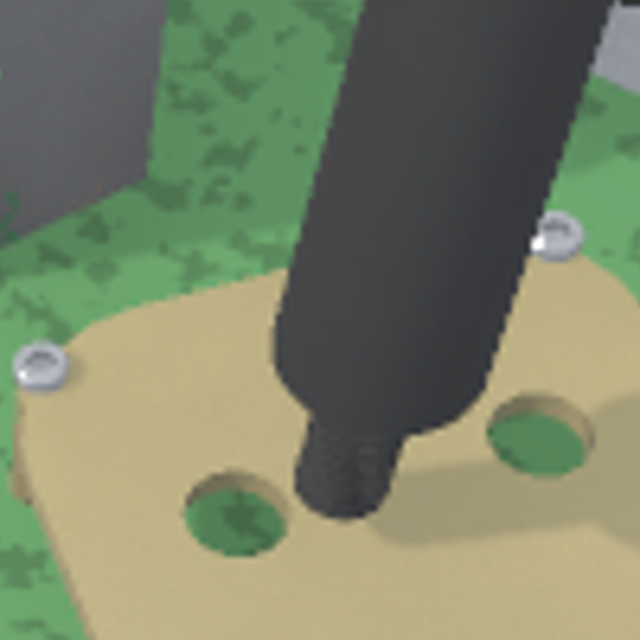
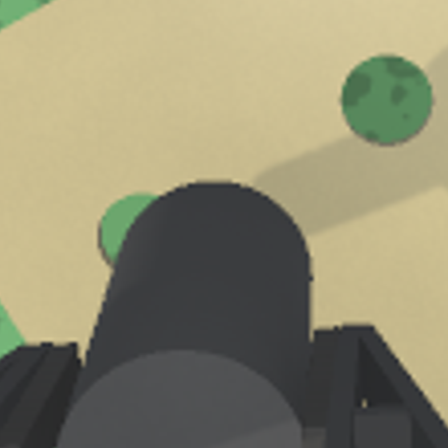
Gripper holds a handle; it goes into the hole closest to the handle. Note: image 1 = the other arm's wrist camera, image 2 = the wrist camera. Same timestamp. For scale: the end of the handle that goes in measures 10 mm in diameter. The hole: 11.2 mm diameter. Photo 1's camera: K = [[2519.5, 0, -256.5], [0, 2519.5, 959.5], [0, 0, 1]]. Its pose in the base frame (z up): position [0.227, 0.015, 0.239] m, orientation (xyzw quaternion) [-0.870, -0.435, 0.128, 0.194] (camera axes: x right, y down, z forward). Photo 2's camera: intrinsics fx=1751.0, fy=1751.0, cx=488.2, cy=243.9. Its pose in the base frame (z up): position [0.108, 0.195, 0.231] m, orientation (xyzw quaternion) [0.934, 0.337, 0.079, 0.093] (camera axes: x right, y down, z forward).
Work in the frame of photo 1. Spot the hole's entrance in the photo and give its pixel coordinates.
(237, 513)

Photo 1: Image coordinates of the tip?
(340, 484)

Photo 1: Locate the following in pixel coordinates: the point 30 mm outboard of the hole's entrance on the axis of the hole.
(275, 321)

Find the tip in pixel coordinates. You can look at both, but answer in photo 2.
(221, 238)

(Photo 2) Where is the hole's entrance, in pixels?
(143, 238)

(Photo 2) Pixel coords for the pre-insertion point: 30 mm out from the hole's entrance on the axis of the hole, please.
(113, 301)

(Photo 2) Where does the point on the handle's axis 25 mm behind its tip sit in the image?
(213, 286)

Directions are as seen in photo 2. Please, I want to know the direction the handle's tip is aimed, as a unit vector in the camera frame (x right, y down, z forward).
[-0.12, -0.21, 0.97]

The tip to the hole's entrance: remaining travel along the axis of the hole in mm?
5.9 mm

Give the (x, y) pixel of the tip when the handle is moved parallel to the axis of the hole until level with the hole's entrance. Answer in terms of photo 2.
(224, 227)

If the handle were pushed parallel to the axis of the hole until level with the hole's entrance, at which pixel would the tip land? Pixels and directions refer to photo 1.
(331, 519)

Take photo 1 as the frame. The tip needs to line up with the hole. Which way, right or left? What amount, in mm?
9.7 mm left

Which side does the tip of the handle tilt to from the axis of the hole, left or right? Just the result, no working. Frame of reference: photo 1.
left

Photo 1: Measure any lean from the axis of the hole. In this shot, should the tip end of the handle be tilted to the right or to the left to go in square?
It should be tilted to the right.

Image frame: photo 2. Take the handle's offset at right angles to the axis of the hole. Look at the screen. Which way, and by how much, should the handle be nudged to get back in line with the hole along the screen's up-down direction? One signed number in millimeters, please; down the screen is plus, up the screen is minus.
+1.2 mm

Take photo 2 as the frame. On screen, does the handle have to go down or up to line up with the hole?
Down
